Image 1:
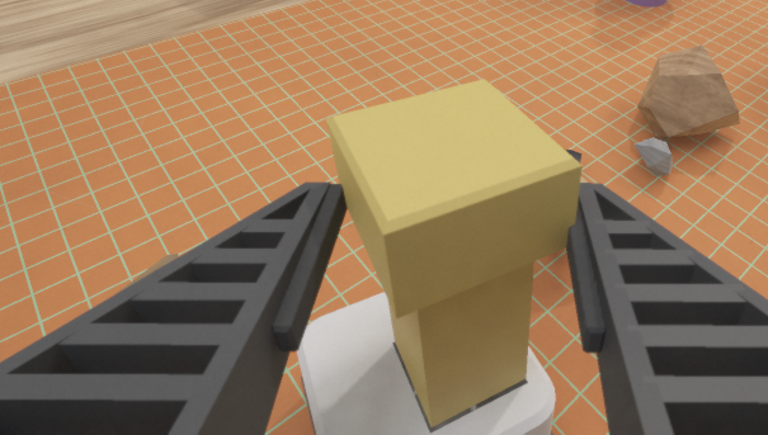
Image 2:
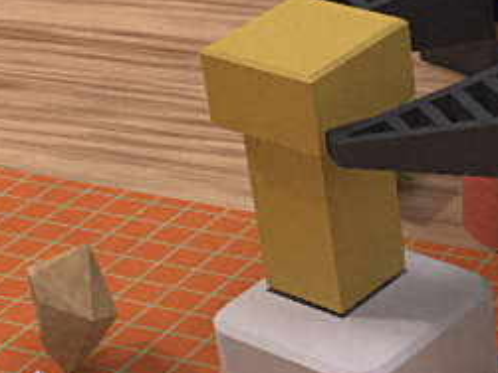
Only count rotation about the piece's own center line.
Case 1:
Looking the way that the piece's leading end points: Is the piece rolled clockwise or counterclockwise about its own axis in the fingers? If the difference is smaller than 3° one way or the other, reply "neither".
counterclockwise
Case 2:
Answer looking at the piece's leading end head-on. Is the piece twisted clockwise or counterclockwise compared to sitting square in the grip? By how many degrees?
clockwise, 28°
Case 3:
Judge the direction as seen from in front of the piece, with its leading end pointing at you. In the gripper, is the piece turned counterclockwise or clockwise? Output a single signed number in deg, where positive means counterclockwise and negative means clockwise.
-28
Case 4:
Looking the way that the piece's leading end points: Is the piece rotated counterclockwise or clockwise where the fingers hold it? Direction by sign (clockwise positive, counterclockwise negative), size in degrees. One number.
-28
